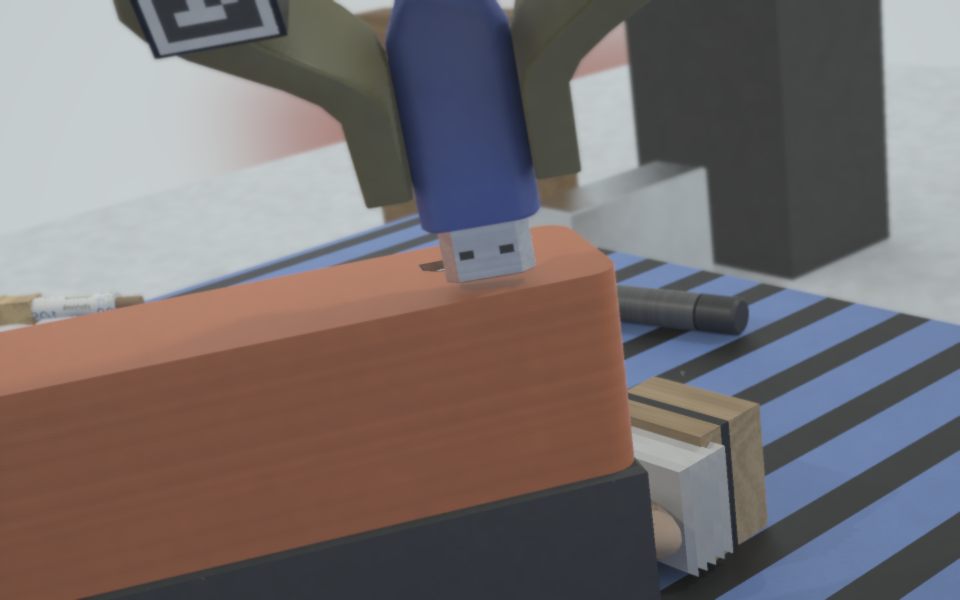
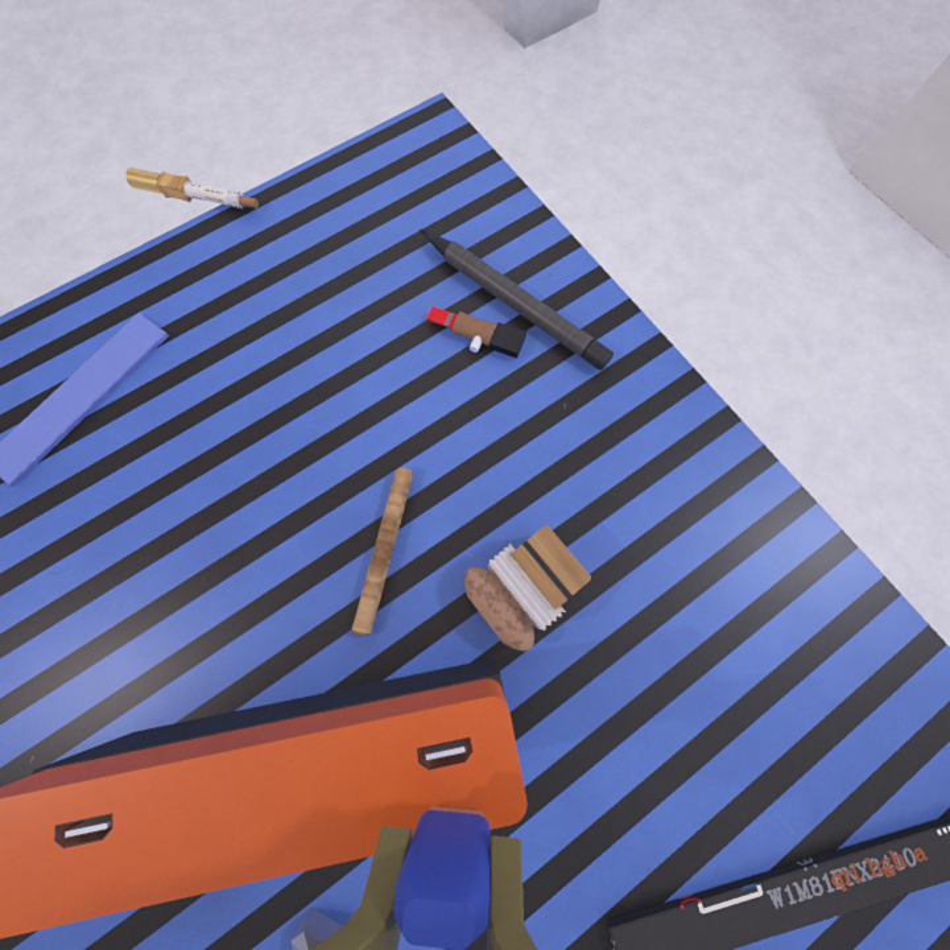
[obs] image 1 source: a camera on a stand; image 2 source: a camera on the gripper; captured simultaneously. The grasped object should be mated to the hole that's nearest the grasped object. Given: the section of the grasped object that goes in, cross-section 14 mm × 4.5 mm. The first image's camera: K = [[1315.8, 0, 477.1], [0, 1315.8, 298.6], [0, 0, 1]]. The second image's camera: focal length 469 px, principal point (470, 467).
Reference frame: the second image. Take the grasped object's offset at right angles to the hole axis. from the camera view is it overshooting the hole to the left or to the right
to the right

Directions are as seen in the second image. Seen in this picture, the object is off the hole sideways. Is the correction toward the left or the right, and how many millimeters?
Toward the left, 5 mm

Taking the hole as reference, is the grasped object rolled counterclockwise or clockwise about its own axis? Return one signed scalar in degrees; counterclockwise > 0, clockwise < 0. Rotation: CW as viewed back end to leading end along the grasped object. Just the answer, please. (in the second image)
-14

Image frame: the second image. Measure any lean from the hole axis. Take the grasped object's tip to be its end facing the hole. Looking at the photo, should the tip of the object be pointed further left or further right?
It should be pointed further left.

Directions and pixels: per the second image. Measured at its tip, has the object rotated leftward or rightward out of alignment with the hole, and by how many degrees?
Rightward, 3°

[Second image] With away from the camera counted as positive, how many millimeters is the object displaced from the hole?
14 mm
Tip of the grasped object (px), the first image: (491, 274)
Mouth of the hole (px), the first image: (467, 260)
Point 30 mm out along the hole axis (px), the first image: (441, 80)
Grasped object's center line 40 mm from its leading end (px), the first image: (443, 14)
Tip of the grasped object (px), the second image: (456, 818)
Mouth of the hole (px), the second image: (445, 754)
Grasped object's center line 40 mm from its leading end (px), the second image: (440, 911)
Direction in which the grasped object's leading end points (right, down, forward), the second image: [0.05, 0.28, 0.96]
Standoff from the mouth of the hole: 2 mm
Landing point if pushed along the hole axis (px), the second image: (456, 815)
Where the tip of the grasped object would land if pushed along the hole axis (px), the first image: (492, 284)

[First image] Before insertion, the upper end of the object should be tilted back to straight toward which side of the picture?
Right

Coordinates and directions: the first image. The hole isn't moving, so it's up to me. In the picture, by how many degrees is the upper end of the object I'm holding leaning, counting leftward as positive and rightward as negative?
3°
